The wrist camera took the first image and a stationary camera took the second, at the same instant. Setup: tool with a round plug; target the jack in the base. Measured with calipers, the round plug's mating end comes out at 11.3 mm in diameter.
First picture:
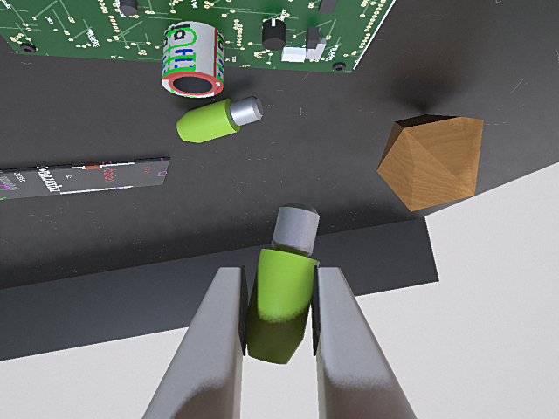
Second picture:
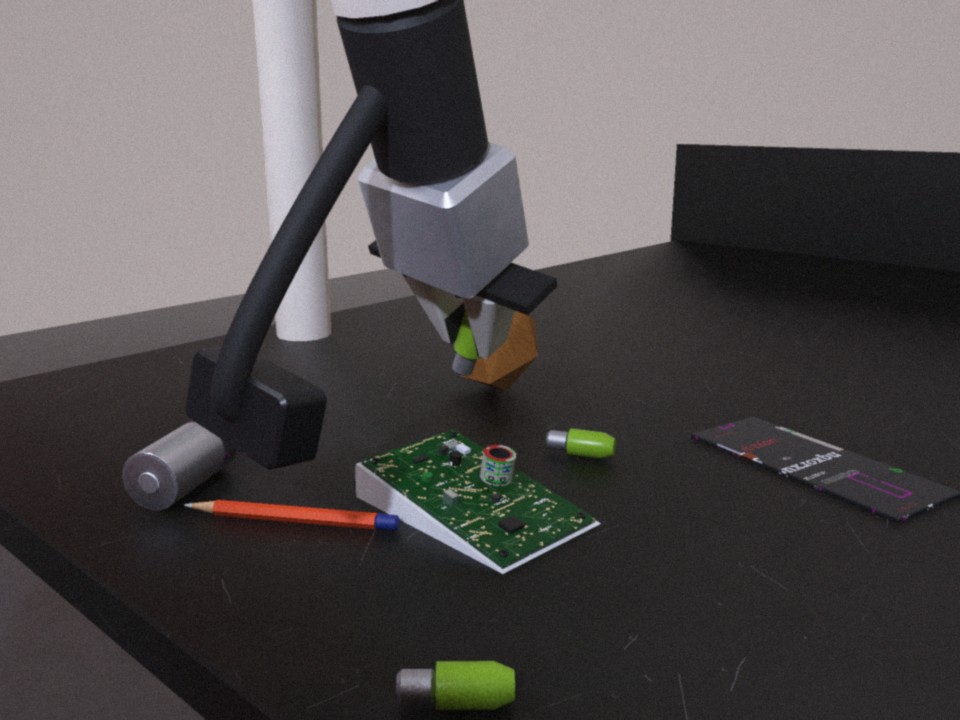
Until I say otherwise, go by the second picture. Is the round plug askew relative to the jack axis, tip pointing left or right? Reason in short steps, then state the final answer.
Tip at (461, 371)
20 mm back along its center line: (471, 340)
If it were straight, that would be at (465, 337)
The difference has a component of 6.5 px right
At about 1.9 px/mm, that's 6.5 / 1.9 = 3.4 mm
Its rear end leans asin(3.4 / 20) = 10° that way, so its tip points left
Answer: Left
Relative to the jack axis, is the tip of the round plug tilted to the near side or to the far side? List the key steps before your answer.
If it were straight, the round plug would be seen about 66° from end-on
It's seen about 58° from end-on
Its rear end leans 66 - 58 = 8° to the near side, so its tip points to the far side
Answer: Far side
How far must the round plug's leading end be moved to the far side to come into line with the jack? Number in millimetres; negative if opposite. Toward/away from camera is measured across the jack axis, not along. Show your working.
The second picture: tip at (461, 371), jack at (499, 453)
The first picture: tip at (300, 206), jack at (192, 85)
Let g be the gap along the axis, d the offset away from the second picture's camera, and s the offset to the right in the second picture
s ≈ -26.4 mm
In the second picture it looks 40.0 mm out along the axis: 0.87 g + 0.49 d + 0.02 s = 40.0
In the first picture it looks 30.5 mm across the axis (right is positive): 0.73 d - 0.68 s = 30.5
Solving: g = 36.9 mm, d = 17.2 mm
Answer: -17.2
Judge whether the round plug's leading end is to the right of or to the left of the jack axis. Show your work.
Tip at (461, 371), jack at (499, 453)
Gap along the axis ≈ 36.7 mm
Pushed straight in, it lands at (453, 431)
Its miss has a component of 48.4 px left
Scale that way ≈ 1.83 px/mm
Offset = 48.4 / 1.83 = 26.4 mm
Answer: Left
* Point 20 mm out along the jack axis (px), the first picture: (190, 150)
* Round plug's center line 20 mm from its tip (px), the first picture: (285, 277)
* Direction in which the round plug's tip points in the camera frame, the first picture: [0.22, -0.96, 0.18]
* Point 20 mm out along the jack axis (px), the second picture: (504, 420)
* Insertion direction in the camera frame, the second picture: [-0.12, 0.91, 0.40]
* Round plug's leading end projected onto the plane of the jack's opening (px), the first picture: (299, 82)
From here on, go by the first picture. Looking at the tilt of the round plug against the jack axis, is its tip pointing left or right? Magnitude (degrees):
13° right
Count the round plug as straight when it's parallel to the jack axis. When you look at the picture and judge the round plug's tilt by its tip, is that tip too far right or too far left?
The tip is too far right.
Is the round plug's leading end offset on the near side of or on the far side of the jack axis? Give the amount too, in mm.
3.9 mm to the near side
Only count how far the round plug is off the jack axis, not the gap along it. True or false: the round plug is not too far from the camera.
True
